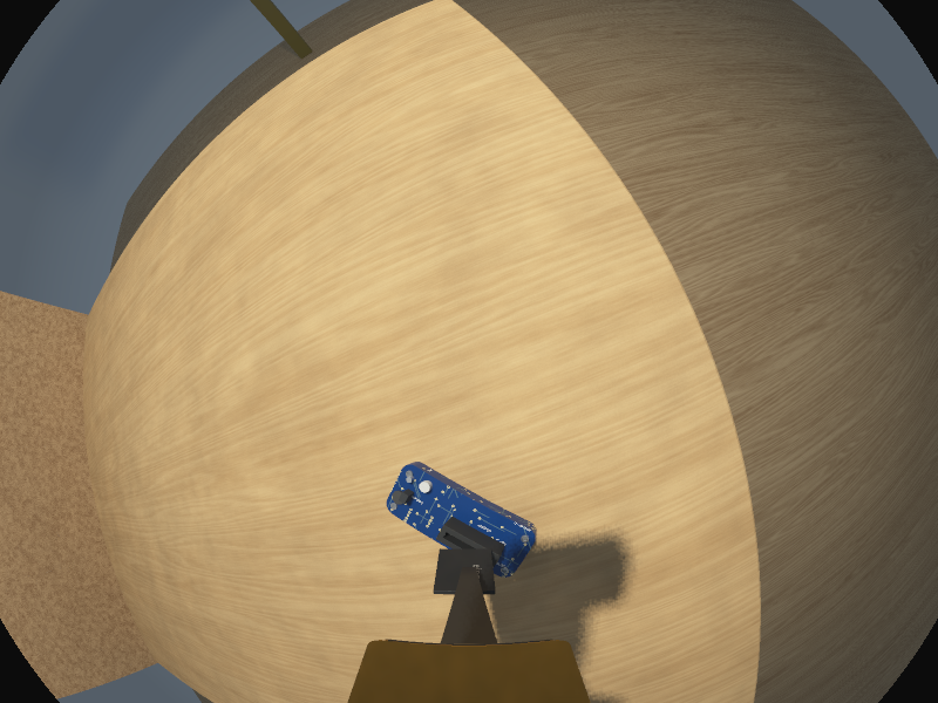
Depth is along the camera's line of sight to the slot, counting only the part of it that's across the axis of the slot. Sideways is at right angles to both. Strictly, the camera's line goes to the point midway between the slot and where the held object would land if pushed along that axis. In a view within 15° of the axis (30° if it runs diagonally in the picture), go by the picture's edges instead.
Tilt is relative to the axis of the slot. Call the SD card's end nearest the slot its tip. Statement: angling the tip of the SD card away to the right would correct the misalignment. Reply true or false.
true
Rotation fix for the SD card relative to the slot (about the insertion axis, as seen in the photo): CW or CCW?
CW
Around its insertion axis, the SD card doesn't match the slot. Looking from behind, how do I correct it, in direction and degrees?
Clockwise by 26°
